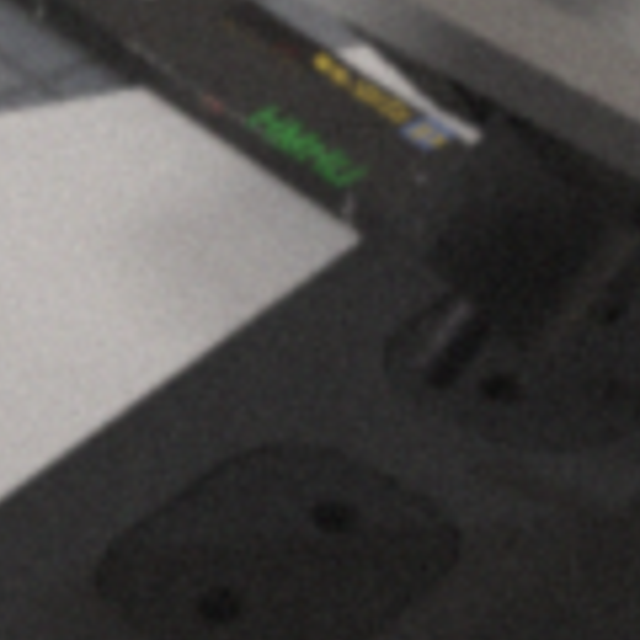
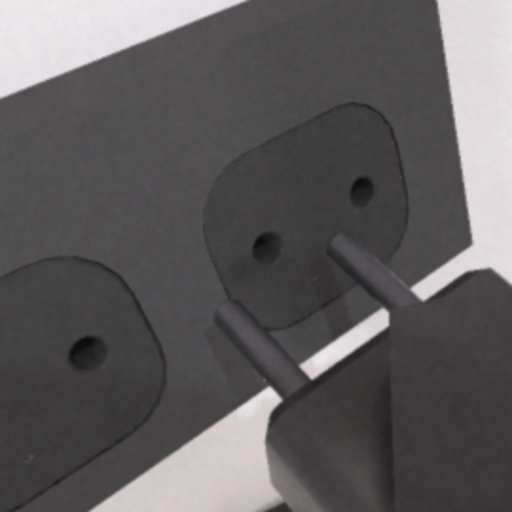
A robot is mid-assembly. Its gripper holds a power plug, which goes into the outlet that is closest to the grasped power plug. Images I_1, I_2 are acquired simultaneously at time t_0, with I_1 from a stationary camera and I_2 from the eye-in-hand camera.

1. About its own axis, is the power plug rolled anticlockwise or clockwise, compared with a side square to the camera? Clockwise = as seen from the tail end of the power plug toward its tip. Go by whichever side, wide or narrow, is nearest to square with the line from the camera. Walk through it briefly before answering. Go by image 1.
Across its tip, its midline runs from (474,320) to (502,347)
Square to the camera, that would run from (472,322) to (504,345)
So it's rolled about 12° clockwise
Answer: clockwise

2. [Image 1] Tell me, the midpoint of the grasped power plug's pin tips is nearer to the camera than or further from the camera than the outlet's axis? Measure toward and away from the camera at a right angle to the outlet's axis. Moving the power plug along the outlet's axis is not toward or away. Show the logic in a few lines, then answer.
Image 1: tip at (488,333), outlet at (553,347)
Image 2: tip at (282,274), outlet at (317,220)
Let g be the gap along the axis, d the offset away from image 1's camera, and s the offset to the right in image 1
s ≈ -7.1 mm
In image 1 it looks 0.8 mm out along the axis: 0.8 g + 0.6 d = 0.8
In image 2 it looks 8.6 mm across the axis (down is positive): -0.98 d + 0.22 s = 8.6
Solving: g = 8.8 mm, d = -10.4 mm
Answer: nearer

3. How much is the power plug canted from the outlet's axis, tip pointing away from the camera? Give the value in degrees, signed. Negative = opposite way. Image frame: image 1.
15

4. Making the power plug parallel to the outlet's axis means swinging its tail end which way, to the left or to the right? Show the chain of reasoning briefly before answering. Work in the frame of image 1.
Tip at (488,333)
30 mm back along its center line: (605,174)
If it were straight, that would be at (508,103)
The difference has a component of 103.1 px to the right
At about 9.66 px/mm, that's 103.1 / 9.66 = 10.7 mm
Its tail end leans asin(10.7 / 30) = 21° that way, so its tip points to the left
Answer: left
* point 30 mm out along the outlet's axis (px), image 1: (575,123)
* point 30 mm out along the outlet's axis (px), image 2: (460,275)
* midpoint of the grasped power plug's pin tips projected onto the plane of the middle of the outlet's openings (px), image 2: (250,257)
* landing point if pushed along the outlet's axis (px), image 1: (482,398)
